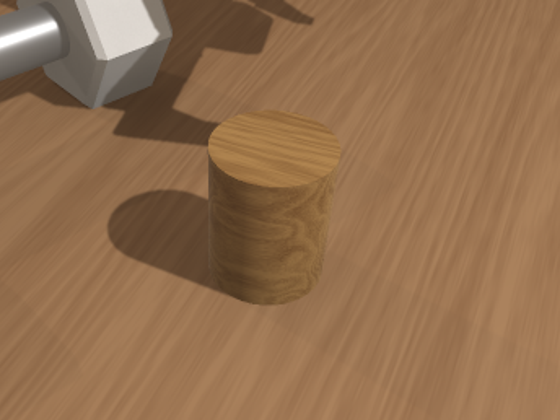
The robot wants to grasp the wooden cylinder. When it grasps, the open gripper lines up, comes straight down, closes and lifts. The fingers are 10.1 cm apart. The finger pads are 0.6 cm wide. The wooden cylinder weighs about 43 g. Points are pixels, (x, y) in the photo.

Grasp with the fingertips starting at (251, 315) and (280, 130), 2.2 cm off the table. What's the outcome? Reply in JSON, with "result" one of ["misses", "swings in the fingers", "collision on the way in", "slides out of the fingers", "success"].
{"result": "success"}
